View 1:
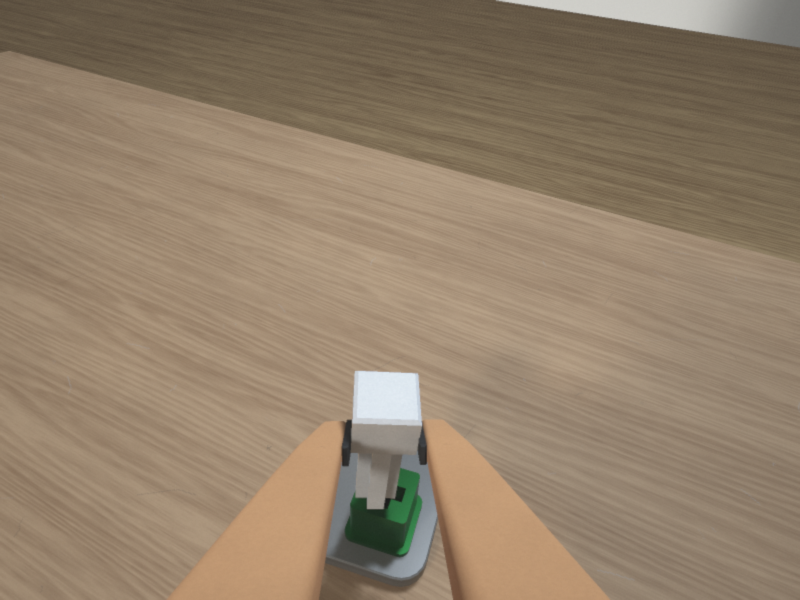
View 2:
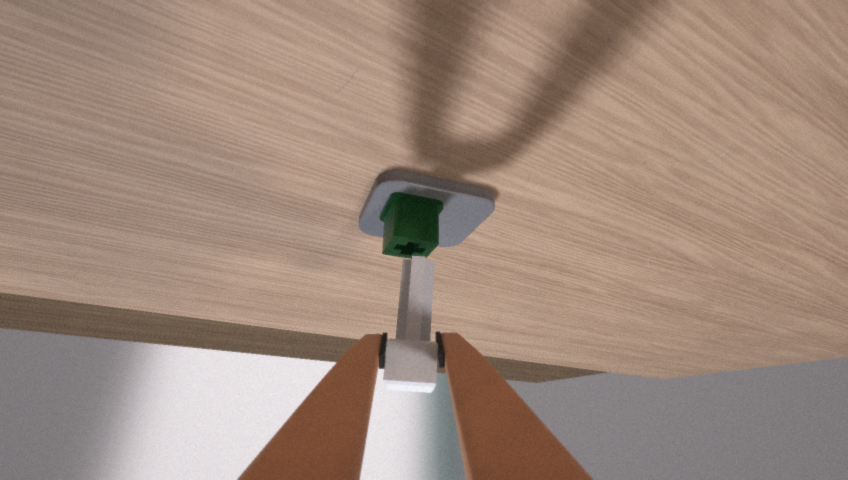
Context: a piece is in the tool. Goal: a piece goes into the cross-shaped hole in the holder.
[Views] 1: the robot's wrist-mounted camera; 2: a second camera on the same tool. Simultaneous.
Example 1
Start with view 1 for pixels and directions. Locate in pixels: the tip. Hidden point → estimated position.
[375, 490]
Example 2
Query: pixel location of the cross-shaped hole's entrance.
[385, 489]
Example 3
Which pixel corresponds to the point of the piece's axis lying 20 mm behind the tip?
[379, 453]
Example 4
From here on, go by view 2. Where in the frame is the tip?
[418, 262]
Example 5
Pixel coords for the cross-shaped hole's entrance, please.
[409, 248]
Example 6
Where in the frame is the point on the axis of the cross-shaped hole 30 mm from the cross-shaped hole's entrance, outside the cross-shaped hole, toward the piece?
[407, 321]
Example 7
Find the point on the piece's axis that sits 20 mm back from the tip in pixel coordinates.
[414, 312]
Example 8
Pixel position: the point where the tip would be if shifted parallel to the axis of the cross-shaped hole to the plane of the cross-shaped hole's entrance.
[418, 243]
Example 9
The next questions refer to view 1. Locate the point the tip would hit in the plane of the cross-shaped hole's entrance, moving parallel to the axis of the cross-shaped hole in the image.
[374, 503]
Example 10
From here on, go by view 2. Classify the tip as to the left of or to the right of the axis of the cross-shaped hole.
Right
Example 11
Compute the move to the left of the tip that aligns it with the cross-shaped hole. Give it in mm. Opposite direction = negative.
4
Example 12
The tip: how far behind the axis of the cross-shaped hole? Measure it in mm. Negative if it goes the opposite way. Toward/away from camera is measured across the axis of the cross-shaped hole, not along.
-5
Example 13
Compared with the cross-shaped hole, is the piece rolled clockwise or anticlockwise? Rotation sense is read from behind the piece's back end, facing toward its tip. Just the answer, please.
Anticlockwise
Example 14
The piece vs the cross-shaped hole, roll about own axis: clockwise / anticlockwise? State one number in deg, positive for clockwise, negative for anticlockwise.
-18
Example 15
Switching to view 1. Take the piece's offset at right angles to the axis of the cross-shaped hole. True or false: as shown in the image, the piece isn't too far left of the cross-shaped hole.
False
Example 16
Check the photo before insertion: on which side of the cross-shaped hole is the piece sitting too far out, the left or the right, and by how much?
The left, 3 mm
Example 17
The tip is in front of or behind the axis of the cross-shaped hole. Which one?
In front
